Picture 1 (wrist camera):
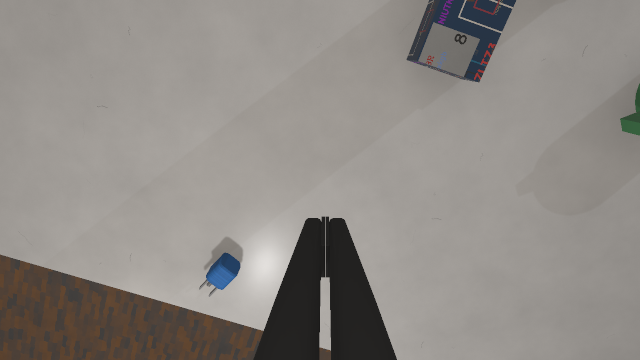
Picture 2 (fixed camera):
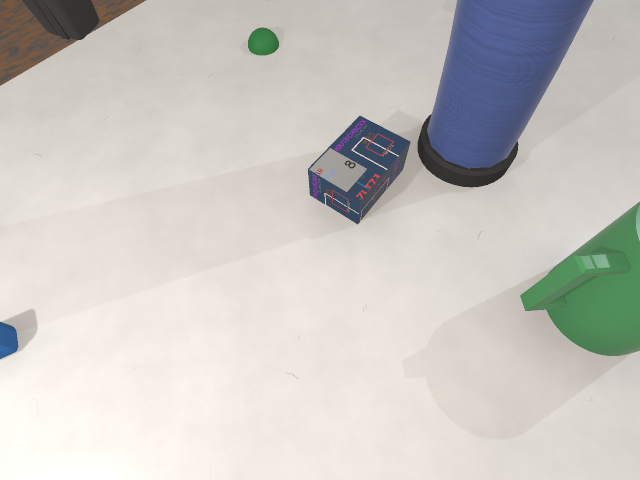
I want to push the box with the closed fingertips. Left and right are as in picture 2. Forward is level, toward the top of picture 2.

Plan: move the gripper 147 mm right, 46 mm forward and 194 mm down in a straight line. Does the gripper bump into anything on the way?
Yes
